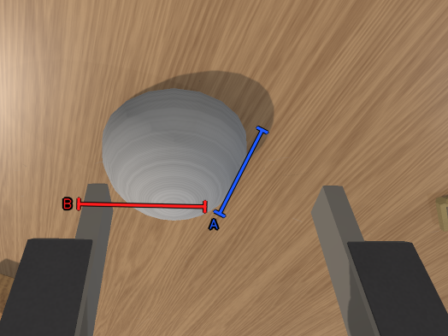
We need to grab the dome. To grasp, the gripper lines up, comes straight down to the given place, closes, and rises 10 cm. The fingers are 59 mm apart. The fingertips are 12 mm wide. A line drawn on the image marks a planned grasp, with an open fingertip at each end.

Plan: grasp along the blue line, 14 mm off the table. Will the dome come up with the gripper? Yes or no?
No
